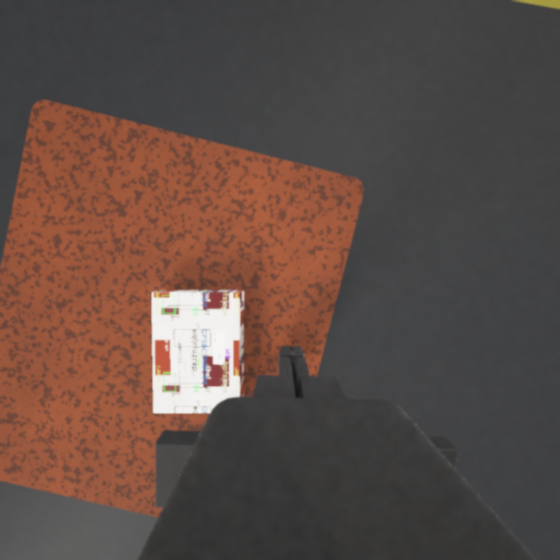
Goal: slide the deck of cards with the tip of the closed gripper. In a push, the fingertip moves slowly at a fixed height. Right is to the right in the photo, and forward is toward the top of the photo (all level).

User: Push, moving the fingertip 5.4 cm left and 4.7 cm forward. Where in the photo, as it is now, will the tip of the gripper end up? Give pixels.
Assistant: [217, 298]

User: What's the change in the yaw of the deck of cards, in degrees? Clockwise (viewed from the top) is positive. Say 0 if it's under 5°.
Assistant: -29
